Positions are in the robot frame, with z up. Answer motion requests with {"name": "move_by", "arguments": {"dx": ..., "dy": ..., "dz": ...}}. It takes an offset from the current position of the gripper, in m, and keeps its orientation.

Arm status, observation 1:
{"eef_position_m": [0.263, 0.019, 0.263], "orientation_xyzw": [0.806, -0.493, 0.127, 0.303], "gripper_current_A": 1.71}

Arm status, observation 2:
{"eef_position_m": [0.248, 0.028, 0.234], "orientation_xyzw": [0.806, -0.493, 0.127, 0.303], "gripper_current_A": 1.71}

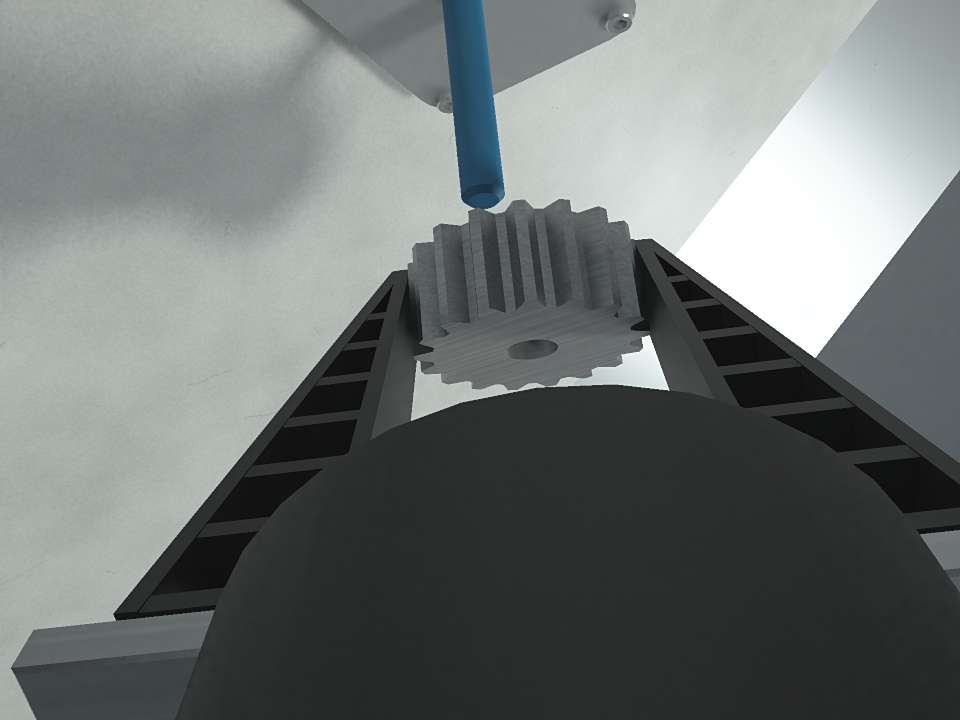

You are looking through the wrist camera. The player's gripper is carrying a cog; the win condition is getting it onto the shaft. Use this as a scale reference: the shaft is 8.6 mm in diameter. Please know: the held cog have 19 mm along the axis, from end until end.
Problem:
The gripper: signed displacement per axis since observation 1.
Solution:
[-0.015, 0.009, -0.029]
